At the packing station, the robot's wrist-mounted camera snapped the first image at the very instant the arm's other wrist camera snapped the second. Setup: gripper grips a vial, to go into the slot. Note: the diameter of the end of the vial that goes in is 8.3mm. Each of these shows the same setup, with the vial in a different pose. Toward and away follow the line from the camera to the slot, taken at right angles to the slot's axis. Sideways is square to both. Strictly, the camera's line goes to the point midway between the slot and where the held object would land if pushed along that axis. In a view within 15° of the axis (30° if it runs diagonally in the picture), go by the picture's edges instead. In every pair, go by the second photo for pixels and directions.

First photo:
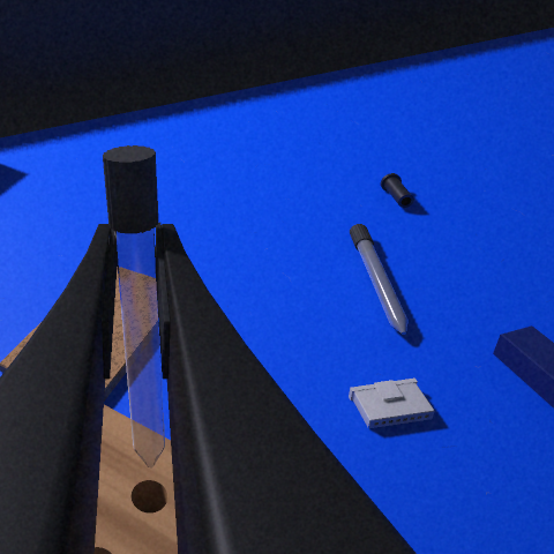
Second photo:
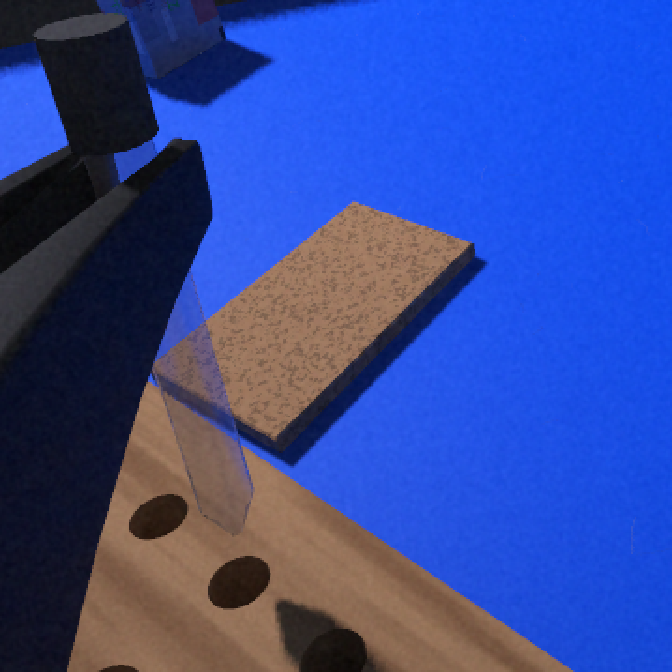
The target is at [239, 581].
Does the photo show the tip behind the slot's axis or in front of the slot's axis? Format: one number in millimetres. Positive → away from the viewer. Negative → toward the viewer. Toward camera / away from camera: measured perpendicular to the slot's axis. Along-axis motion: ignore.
1.9

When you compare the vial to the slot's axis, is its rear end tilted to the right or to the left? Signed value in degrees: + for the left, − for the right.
3
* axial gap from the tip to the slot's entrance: 9.1 mm

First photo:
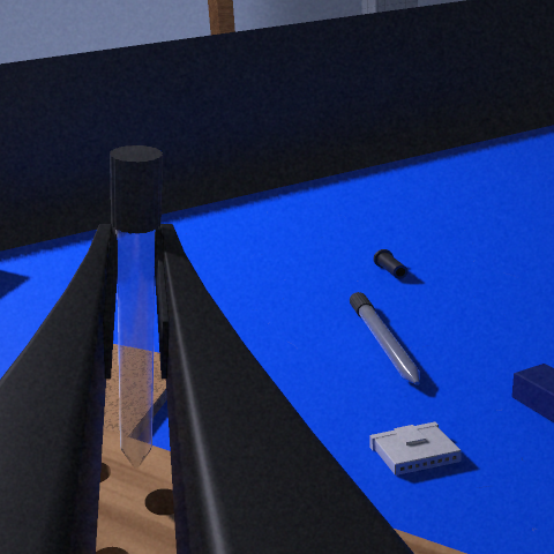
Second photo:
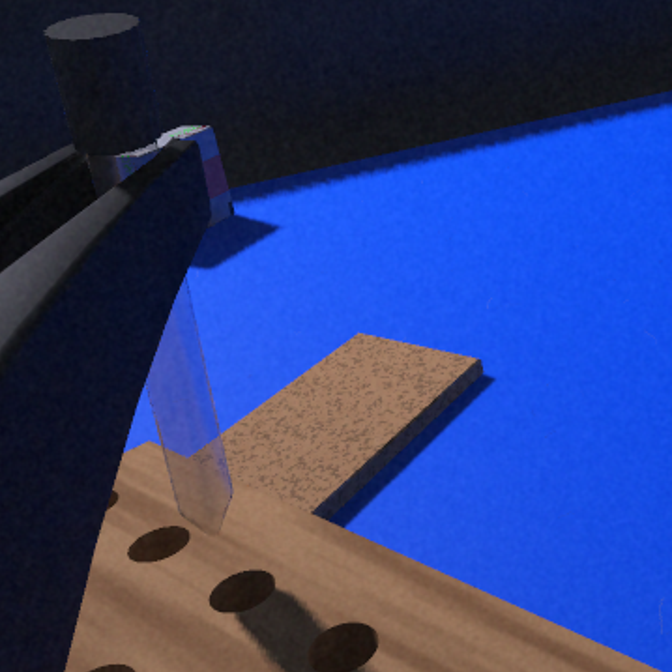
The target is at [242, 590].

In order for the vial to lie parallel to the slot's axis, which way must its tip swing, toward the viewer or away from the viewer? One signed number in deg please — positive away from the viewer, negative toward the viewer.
-15

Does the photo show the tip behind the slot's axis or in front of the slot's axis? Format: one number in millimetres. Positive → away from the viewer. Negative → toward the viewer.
9.2

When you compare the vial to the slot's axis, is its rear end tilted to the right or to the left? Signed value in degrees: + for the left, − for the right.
4
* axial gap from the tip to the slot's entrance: 5.6 mm

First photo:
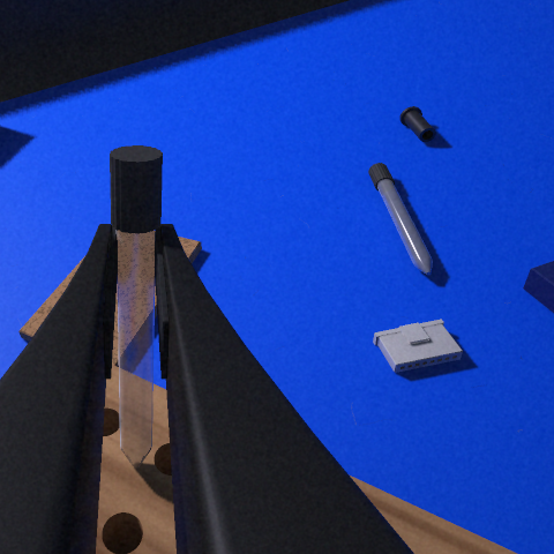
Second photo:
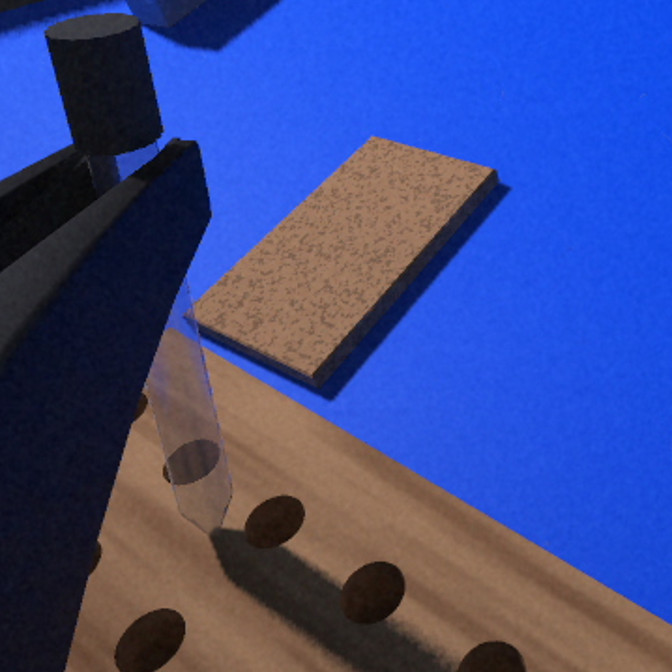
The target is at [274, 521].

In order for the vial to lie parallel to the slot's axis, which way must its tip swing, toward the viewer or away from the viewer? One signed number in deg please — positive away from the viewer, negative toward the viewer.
2

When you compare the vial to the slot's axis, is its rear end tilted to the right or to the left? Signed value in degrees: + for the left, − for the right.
-7
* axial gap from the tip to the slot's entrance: 0.3 mm

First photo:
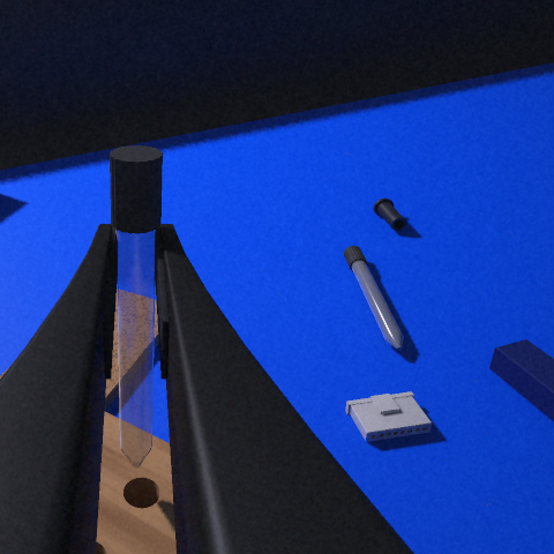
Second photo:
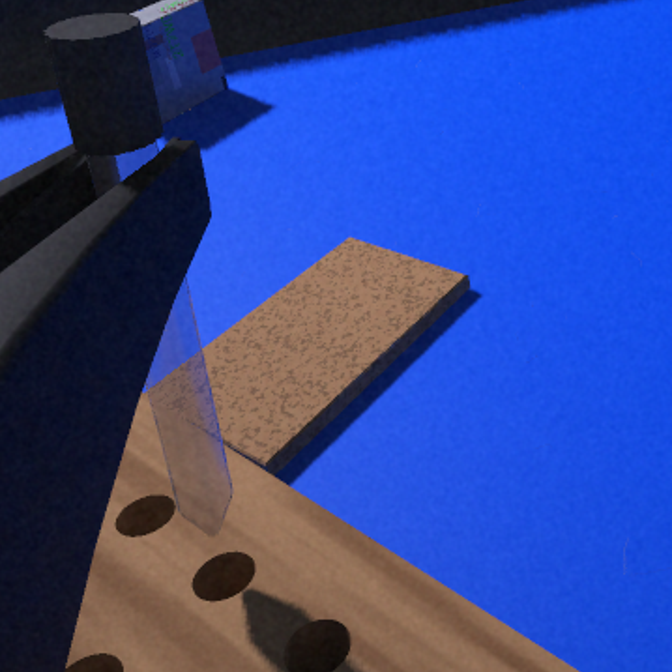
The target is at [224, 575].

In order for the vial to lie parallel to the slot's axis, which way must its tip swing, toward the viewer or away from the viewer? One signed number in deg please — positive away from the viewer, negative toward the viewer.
-4

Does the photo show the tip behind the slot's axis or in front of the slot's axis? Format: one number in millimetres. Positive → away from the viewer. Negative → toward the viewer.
2.3

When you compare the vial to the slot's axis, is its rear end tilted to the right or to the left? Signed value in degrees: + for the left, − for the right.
2
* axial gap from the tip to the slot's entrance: 7.4 mm

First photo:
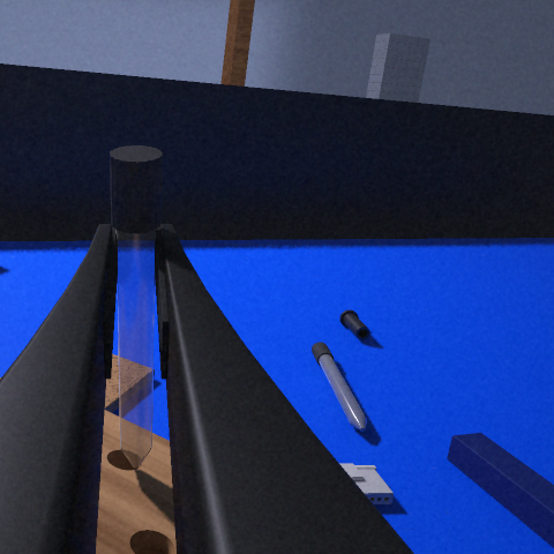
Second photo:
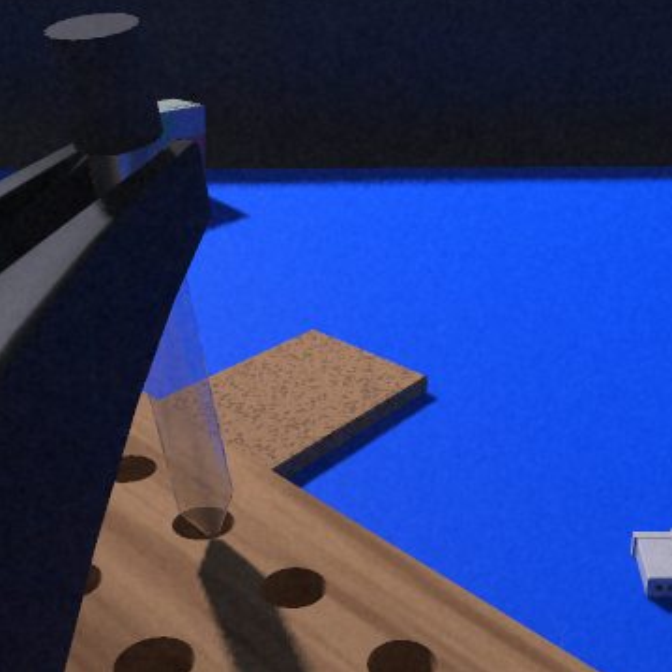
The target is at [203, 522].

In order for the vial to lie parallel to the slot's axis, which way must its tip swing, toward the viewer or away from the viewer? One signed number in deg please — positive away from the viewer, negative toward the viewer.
-16

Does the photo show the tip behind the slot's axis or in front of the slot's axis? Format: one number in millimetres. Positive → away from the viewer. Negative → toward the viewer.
-4.3

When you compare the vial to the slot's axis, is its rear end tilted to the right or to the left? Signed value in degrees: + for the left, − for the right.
15
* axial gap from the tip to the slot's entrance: 1.1 mm

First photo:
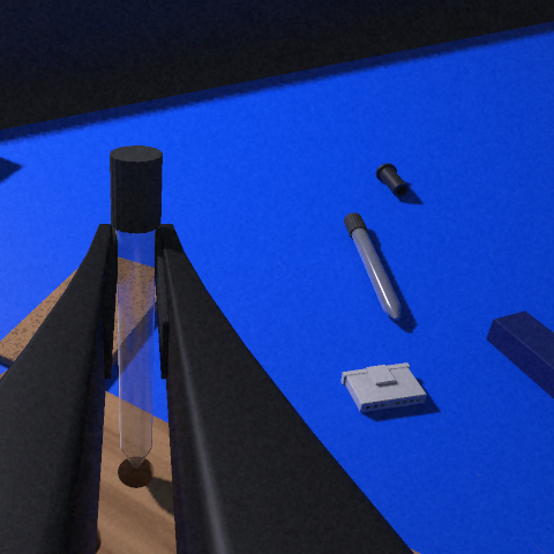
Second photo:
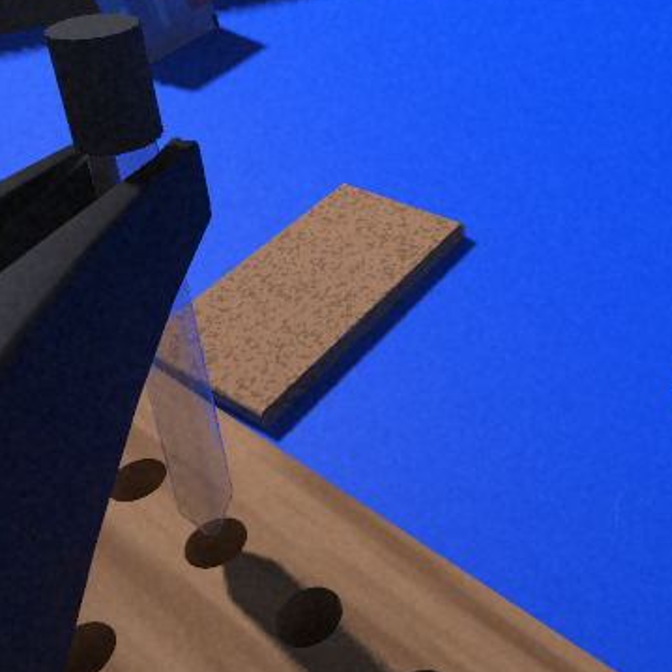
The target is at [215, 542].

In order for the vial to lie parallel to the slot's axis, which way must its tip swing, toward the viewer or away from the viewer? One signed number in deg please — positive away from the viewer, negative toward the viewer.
0

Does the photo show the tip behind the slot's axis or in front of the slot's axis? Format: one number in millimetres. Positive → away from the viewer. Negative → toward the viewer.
0.0

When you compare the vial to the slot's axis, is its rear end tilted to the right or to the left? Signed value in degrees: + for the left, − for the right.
0
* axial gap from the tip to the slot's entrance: 2.5 mm
